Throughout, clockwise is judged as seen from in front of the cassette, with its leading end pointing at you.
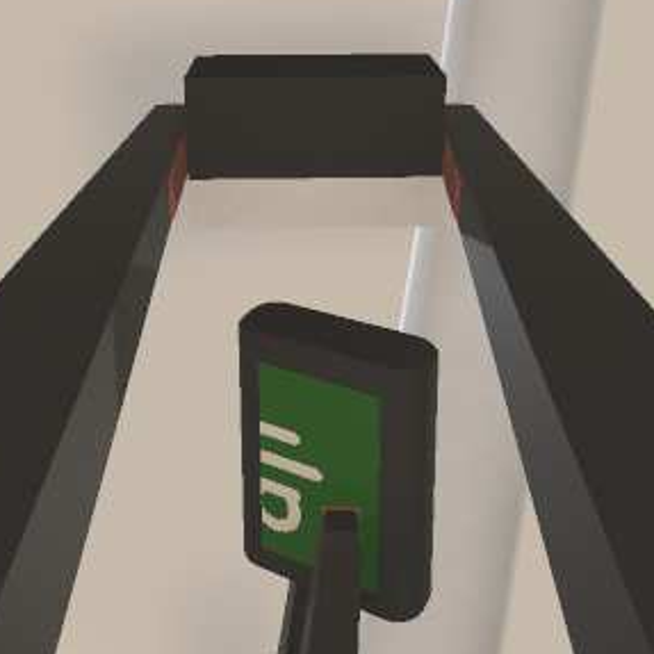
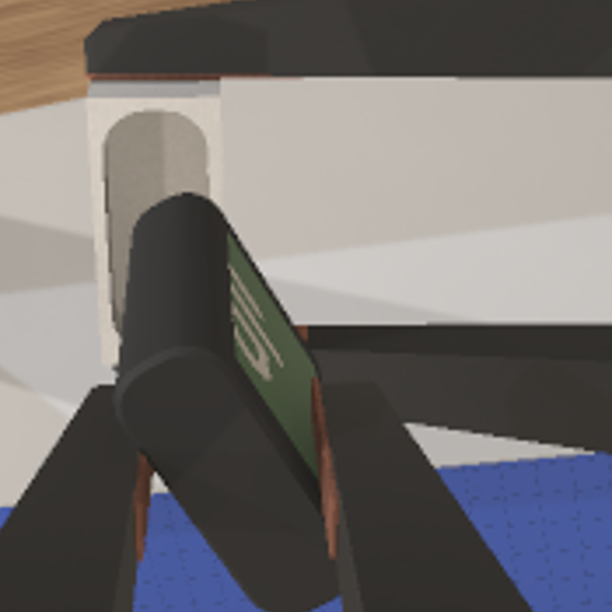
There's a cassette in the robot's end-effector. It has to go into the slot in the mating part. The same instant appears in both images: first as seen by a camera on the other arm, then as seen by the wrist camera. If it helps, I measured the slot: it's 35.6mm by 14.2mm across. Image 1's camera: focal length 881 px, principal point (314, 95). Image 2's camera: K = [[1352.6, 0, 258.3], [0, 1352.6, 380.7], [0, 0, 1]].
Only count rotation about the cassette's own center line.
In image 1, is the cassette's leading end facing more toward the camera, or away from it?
toward
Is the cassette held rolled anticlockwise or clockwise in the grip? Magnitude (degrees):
clockwise, 30°
